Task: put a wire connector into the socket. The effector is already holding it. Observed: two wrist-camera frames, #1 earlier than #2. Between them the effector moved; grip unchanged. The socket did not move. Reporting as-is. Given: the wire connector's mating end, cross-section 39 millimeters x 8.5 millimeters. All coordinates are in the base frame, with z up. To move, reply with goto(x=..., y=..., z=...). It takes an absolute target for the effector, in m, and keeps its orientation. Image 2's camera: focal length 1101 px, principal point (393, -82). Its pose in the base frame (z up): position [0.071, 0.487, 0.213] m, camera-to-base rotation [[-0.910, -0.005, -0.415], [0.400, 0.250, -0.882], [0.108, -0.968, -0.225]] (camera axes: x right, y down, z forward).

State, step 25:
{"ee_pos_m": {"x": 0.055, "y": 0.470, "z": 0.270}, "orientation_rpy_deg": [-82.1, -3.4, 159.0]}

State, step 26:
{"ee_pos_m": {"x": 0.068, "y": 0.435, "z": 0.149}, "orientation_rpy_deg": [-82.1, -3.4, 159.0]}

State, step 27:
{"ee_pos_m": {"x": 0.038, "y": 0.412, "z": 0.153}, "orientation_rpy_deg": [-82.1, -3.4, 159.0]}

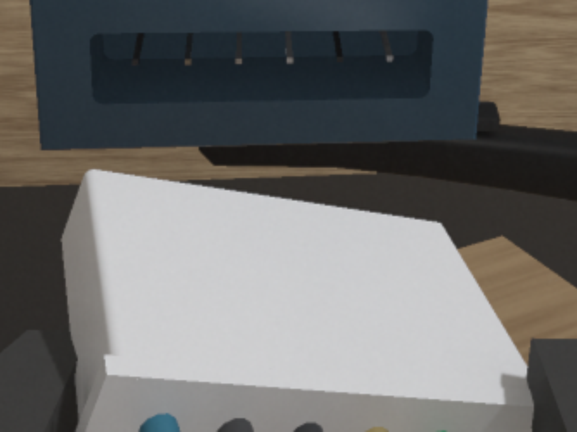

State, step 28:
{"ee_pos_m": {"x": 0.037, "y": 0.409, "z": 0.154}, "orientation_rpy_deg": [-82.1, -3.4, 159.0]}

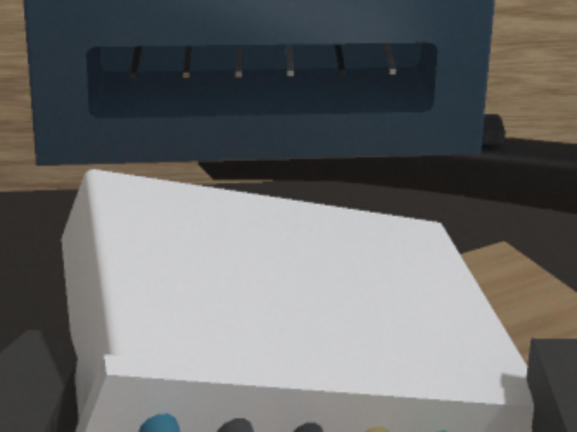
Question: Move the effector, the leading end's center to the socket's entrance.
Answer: goto(x=0.032, y=0.392, z=0.163)

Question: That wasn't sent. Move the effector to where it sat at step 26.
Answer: goto(x=0.068, y=0.435, z=0.149)
